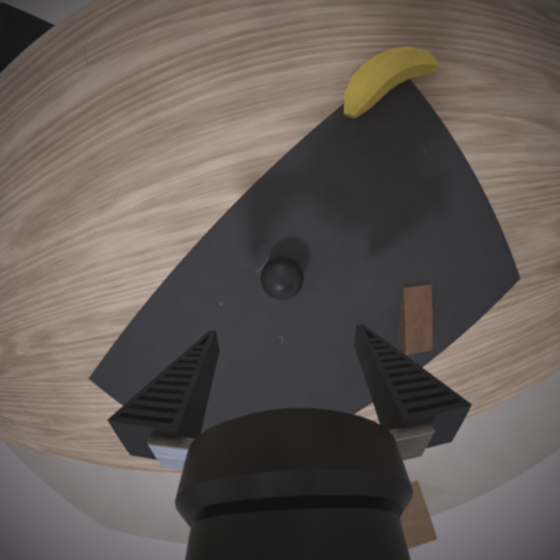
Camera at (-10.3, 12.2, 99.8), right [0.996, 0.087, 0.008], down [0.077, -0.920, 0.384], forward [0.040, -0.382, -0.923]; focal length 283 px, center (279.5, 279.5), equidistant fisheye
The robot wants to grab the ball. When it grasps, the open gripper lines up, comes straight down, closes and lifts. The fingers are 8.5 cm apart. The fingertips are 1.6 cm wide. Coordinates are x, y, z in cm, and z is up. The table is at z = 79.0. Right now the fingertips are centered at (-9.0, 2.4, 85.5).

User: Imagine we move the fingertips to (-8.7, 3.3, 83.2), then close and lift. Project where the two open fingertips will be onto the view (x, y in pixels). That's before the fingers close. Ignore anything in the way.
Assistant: (227, 311) and (353, 306)

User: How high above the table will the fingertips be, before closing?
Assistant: 4.2 cm

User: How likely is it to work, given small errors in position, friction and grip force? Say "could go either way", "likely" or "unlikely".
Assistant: unlikely
